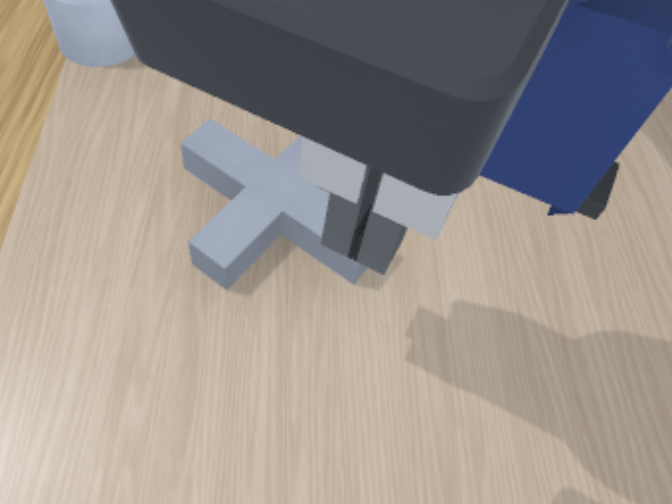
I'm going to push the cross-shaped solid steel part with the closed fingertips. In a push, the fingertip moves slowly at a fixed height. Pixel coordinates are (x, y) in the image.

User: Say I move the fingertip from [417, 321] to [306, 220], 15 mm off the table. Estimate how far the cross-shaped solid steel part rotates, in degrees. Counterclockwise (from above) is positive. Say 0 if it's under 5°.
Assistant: 0
